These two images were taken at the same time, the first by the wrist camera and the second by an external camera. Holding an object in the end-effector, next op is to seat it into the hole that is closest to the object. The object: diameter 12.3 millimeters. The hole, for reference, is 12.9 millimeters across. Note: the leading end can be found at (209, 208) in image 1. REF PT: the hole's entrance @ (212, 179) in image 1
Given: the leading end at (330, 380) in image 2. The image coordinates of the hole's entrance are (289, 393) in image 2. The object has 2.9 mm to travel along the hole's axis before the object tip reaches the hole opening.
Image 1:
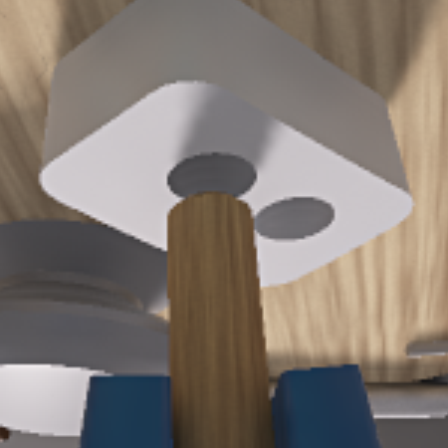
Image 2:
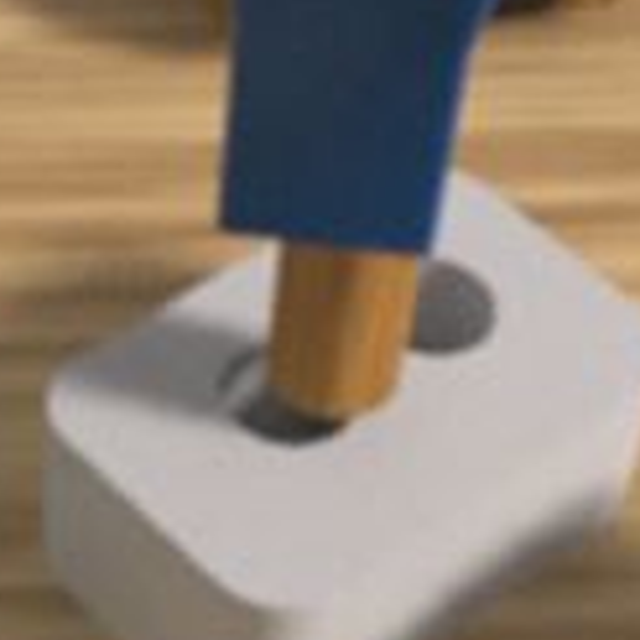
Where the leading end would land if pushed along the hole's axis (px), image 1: (208, 192)
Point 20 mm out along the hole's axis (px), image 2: (310, 236)

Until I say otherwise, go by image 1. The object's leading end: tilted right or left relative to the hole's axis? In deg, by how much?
0 degrees

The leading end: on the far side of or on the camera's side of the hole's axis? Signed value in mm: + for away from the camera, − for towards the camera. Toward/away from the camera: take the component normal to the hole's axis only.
+3

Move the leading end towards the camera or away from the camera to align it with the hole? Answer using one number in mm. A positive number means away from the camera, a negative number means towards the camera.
-3
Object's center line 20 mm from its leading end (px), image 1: (216, 328)
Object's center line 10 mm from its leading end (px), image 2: (342, 303)
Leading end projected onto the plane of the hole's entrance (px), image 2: (327, 401)
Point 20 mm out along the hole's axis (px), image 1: (219, 297)

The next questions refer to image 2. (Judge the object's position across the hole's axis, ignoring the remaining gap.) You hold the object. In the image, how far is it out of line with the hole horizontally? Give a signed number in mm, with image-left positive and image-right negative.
-4 mm

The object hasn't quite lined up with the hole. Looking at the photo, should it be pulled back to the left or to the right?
It should be pulled back to the left.
